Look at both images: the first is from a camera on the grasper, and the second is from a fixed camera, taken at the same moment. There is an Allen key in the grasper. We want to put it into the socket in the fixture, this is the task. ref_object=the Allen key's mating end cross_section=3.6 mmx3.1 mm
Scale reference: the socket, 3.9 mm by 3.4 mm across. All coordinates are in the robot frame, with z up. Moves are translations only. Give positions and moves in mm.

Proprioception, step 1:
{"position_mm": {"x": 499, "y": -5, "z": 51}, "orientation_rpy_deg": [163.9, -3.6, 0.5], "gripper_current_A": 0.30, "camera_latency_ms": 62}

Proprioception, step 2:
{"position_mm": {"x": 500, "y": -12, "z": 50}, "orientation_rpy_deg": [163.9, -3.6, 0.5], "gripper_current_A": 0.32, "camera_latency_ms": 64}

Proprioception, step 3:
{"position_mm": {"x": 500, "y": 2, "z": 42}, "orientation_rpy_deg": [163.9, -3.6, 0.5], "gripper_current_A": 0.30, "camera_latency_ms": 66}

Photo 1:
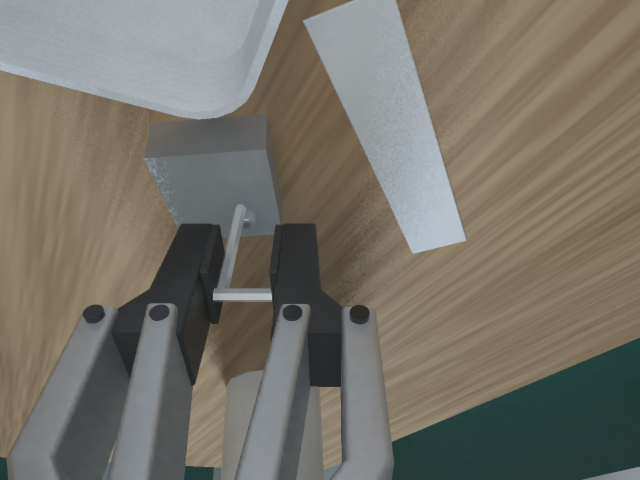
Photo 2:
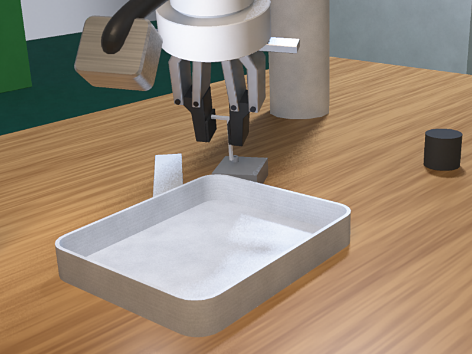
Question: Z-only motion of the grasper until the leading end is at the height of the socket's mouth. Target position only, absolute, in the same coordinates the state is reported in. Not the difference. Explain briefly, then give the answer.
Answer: Now at {"x": 500, "y": 2, "z": 42}
Move by {"x": 0, "y": 0, "z": -1}
x: 500 + 0 = 500
y: 2 + 0 = 2
z: 42 - 1 = 41
Final answer: {"x": 500, "y": 2, "z": 41}
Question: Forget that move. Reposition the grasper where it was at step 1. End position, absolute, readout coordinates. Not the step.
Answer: {"x": 499, "y": -5, "z": 51}
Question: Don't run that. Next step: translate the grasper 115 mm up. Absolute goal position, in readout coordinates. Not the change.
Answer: {"x": 500, "y": 2, "z": 157}
